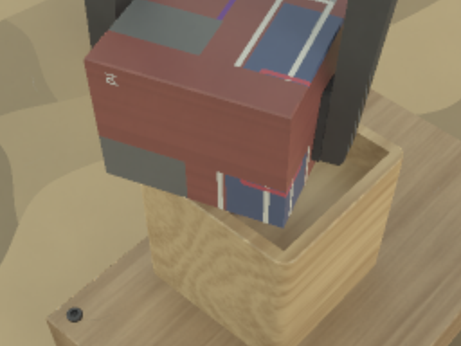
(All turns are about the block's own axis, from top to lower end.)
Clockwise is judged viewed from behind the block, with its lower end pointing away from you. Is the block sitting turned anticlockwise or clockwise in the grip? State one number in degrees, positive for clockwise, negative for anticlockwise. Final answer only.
2
